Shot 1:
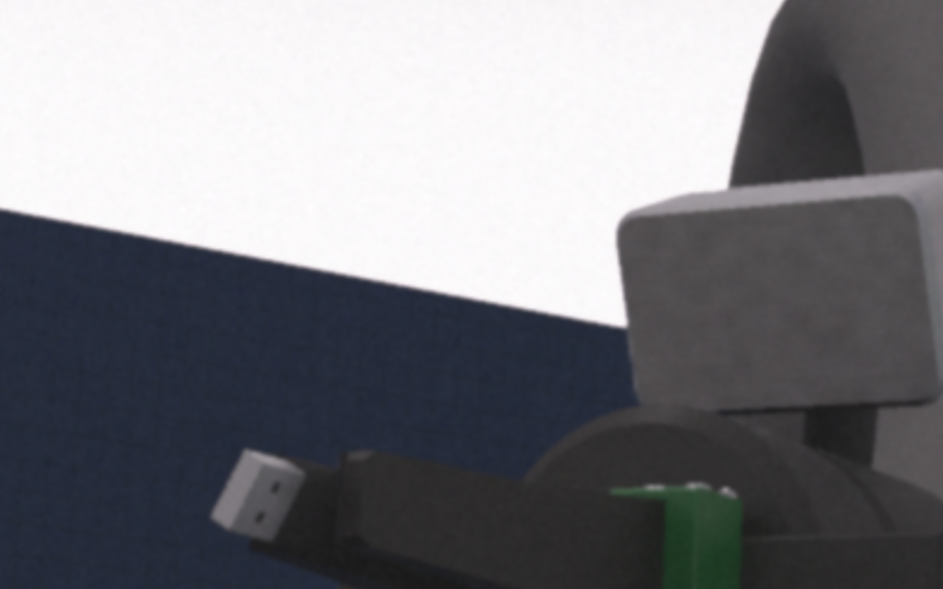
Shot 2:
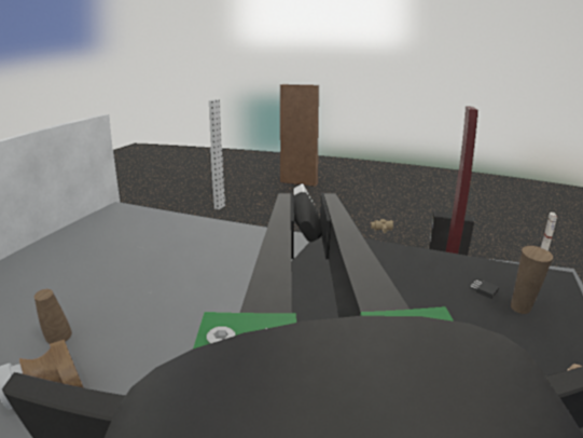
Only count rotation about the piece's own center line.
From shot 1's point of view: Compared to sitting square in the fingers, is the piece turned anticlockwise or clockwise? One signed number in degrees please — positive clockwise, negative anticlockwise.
30
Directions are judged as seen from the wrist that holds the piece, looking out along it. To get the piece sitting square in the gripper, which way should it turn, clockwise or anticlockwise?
clockwise
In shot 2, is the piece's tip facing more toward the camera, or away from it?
away
